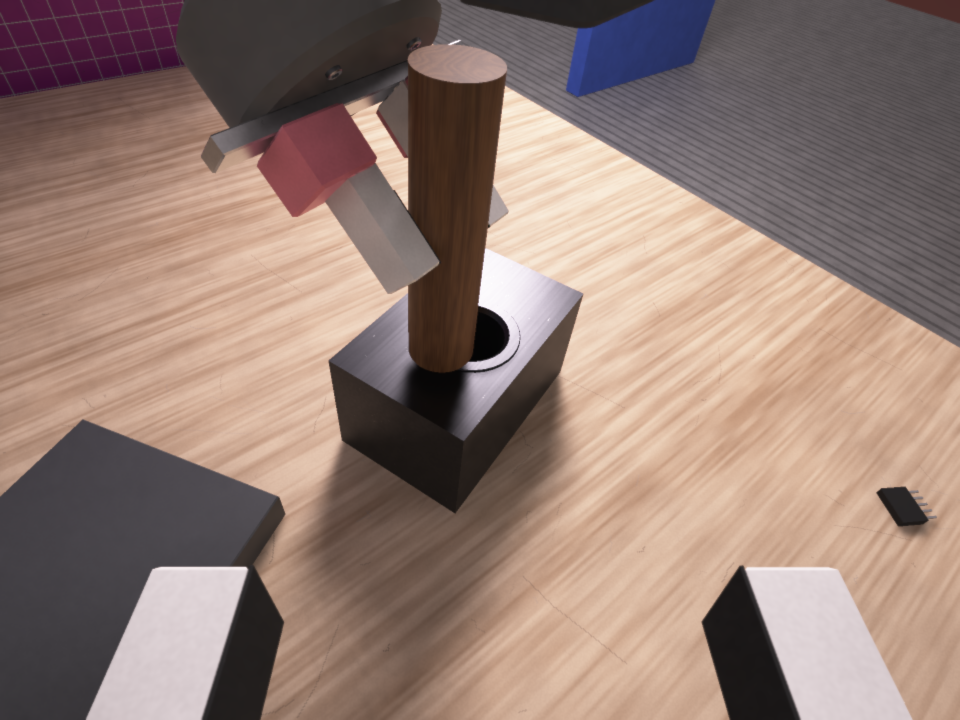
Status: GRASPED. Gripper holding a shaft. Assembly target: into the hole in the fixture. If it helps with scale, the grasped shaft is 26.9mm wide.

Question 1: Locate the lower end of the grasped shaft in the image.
(440, 348)
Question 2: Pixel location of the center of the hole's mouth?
(469, 331)
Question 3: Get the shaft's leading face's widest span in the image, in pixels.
64
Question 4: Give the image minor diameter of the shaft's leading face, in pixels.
46
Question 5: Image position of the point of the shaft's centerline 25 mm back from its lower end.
(443, 303)
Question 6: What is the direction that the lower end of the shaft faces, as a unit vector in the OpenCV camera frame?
[-0.09, 0.67, 0.73]
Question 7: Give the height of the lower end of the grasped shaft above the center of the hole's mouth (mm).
6.7
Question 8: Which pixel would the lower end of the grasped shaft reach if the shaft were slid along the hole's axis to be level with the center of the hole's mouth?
(440, 358)
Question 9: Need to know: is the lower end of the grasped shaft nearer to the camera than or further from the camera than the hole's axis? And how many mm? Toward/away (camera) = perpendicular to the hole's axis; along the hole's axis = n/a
17.7 mm nearer
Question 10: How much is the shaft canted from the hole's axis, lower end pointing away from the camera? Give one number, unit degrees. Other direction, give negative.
-1
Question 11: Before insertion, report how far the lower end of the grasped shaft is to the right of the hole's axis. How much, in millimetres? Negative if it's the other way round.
-11.8
